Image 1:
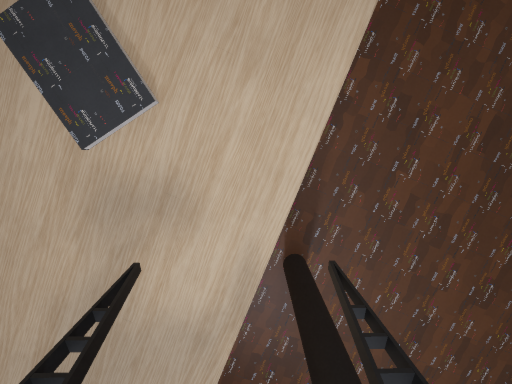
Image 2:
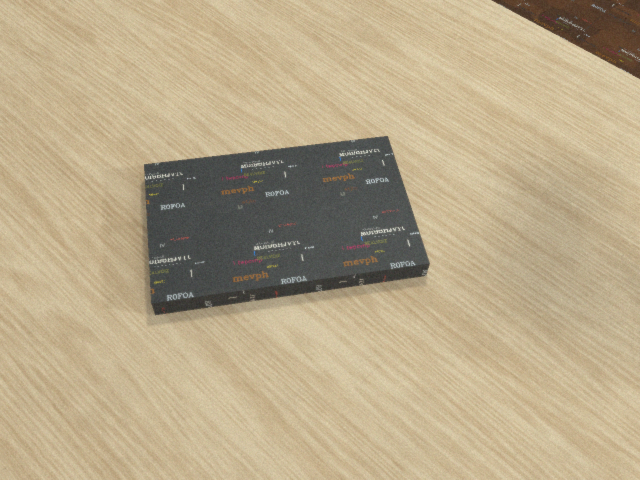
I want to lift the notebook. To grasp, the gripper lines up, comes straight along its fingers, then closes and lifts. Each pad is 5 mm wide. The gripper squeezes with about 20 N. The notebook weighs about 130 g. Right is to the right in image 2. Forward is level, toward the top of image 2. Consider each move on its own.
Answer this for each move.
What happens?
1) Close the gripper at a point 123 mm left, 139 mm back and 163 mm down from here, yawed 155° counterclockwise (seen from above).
It slips out as the fingers close.
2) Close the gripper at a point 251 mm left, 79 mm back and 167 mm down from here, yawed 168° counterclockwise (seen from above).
It slips out as the fingers close.
